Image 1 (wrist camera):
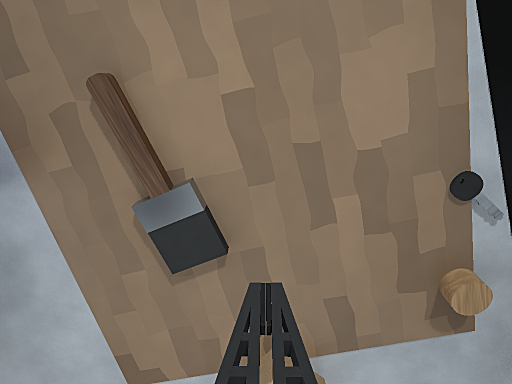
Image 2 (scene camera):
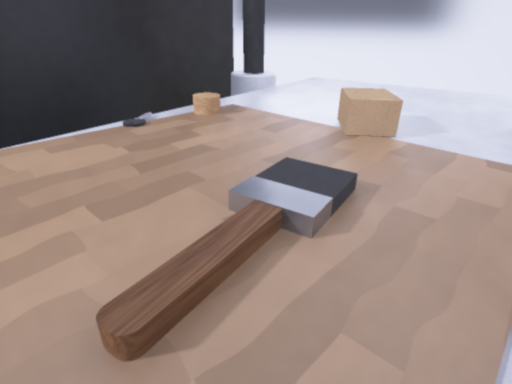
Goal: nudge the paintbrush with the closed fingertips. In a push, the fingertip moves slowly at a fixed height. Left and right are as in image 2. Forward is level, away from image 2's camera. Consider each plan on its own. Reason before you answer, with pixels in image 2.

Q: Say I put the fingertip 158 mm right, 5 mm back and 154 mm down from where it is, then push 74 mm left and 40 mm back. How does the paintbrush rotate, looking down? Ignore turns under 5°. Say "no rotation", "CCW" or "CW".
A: Center of mass: (271, 210)
Path: (398, 172) to (299, 198)
Looking along the push, its line passes 1 mm right of the center of mass.
The fingertip meets that side 62° from head-on, so it slides along it, and the force ends up right of the center of mass.
That turns it counterclockwise.
Answer: CCW

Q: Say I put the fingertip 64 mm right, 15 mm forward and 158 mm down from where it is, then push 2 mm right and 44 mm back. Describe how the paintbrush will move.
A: Center of mass: (271, 210)
Path: (263, 165) to (267, 191)
Looking along the push, its line passes 1 mm right of the center of mass.
The fingertip meets that side 55° from head-on, so it slides along it, and the force ends up left of the center of mass.
That turns it clockwise.
Answer: It slides, and turns clockwise by about 10° (seen from above).
